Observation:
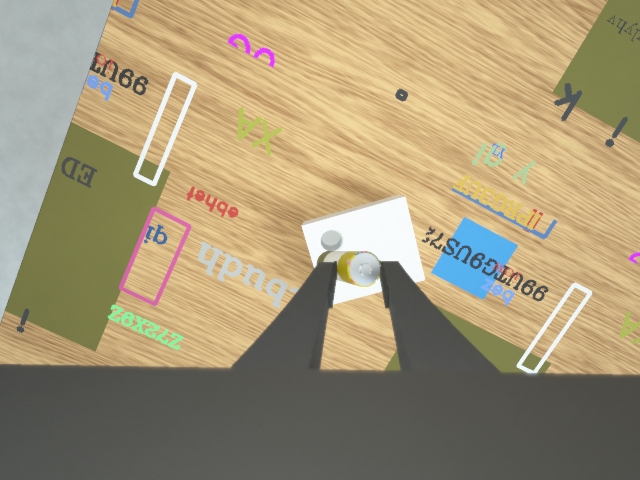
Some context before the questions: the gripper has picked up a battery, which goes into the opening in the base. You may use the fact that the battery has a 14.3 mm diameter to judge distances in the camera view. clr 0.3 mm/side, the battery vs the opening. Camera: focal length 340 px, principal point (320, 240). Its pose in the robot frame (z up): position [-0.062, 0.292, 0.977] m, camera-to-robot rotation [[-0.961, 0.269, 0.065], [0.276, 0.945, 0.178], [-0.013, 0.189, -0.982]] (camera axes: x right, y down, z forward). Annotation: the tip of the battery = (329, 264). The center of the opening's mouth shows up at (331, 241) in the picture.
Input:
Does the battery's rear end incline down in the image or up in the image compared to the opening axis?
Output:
Up
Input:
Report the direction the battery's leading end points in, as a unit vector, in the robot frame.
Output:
[0.32, 0.13, -0.94]
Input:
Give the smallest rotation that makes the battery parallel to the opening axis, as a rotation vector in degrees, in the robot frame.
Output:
[-8, 18, 0]
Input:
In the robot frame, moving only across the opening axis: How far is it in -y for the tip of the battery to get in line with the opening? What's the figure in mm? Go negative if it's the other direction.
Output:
+1.2
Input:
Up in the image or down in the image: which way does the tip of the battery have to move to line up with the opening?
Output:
Up
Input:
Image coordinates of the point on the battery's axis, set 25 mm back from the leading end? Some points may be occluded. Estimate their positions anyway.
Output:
(344, 266)
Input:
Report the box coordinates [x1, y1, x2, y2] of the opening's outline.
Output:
[320, 230, 341, 251]
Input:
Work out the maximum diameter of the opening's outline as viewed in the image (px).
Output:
22
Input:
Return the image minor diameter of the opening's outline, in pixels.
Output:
21
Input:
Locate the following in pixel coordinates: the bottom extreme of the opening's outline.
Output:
(331, 251)
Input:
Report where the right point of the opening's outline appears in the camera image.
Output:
(342, 241)
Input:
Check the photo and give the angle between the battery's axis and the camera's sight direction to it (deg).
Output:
16
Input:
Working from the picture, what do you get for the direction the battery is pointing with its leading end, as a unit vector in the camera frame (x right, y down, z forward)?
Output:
[-0.25, 0.03, 0.97]
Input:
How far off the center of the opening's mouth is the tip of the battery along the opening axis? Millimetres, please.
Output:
Unclear when looking along the axis: roughly 36 to 60 mm. A look from the side would settle it.
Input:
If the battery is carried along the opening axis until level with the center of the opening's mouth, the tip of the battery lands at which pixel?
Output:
(328, 243)
